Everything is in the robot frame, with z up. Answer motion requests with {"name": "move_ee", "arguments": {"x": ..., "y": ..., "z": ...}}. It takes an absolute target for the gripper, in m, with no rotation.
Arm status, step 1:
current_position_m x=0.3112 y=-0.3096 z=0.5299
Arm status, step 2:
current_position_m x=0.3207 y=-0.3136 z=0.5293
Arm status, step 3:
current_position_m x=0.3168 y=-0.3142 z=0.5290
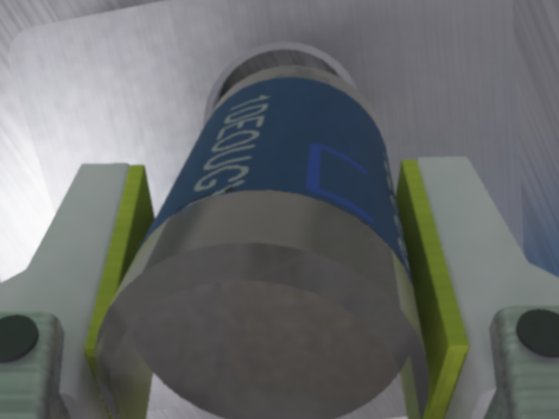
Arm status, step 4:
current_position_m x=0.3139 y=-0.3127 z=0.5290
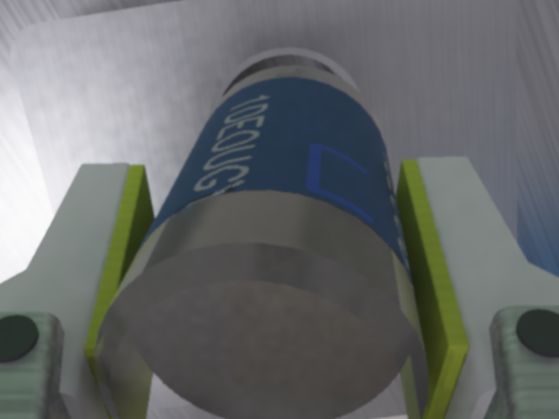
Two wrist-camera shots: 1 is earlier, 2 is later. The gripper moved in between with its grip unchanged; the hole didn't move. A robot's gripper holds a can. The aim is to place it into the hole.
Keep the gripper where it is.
{"name": "move_ee", "arguments": {"x": 0.3139, "y": -0.3127, "z": 0.5290}}
